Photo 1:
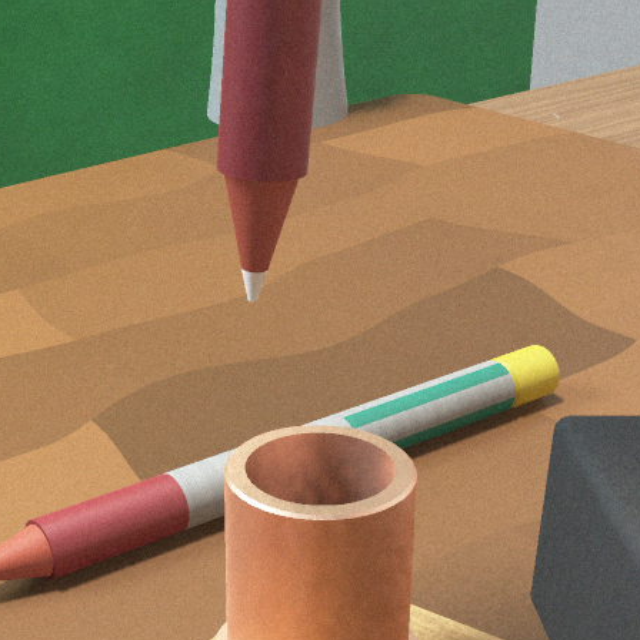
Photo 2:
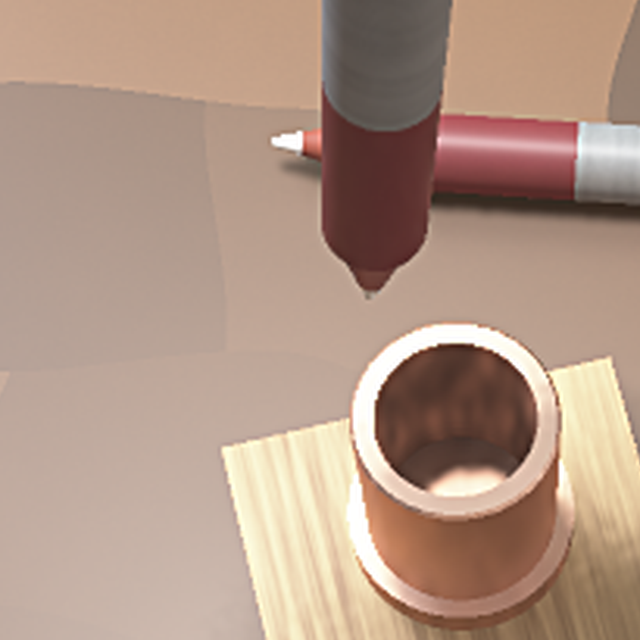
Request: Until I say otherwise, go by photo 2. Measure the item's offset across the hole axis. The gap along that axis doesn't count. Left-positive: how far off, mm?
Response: 7.0 mm

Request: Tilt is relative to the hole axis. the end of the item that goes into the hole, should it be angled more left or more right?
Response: right

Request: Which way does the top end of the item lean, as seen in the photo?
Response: Right

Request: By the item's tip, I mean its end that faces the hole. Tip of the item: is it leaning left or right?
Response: Left.

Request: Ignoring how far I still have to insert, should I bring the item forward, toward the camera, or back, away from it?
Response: I should bring it forward.
